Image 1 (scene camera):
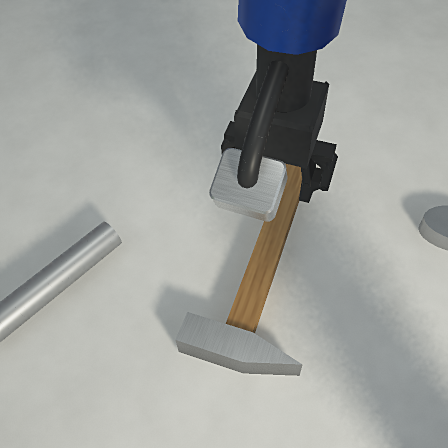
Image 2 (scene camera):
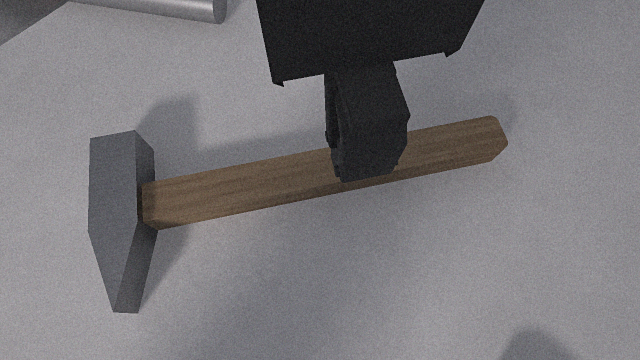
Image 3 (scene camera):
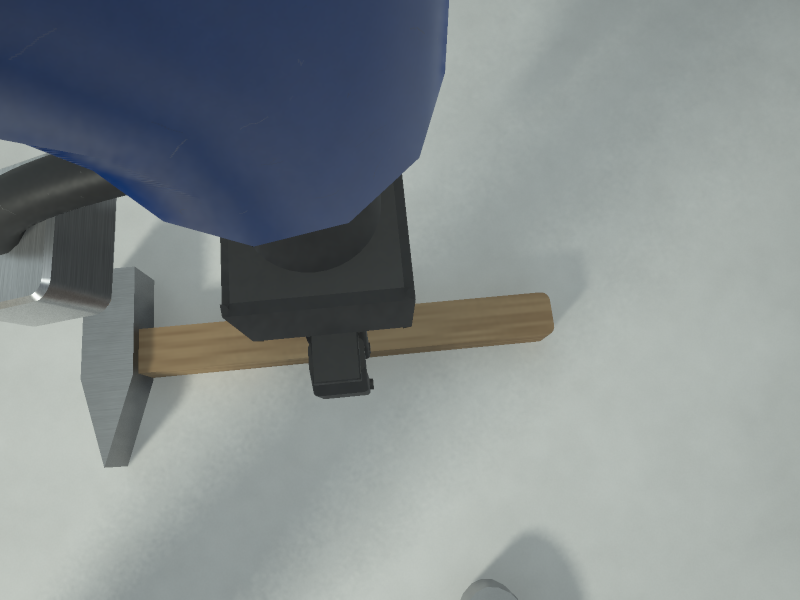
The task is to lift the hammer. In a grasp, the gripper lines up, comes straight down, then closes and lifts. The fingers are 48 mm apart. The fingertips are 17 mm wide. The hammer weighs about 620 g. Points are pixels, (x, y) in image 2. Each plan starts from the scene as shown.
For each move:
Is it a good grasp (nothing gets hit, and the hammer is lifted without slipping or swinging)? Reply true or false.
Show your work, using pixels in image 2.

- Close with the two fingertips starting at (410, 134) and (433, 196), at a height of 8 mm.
Way in: clear.
The fingers overlap it by 14 mm from their tips.
Width at the pads: 25 mm
Once gripped, the pads press on it head-on.
Weight: about 620 g
Center of mass: (151, 200), 180 mm horizontally from the middle of where it's gripped
That's more twist than the pads can resist.
Answer: false

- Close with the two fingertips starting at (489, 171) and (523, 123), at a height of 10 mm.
Way in: clear.
The fingers overlap it by 11 mm from their tips.
They only catch its edge, so the first finger pushes it aside.
Answer: false
